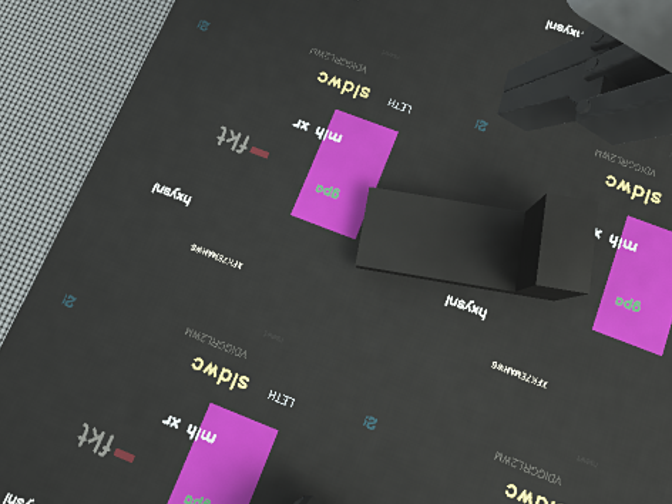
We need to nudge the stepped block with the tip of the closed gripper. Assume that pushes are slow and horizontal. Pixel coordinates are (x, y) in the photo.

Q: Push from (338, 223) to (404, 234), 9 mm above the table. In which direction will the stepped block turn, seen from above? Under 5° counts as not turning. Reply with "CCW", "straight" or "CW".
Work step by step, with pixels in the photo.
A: In the photo, it goes mostly right.
The center of mass is at (497, 246).
The push's line passes through the center of mass.
Pushing right, through the center of mass, slides it with almost no turn.
Answer: straight
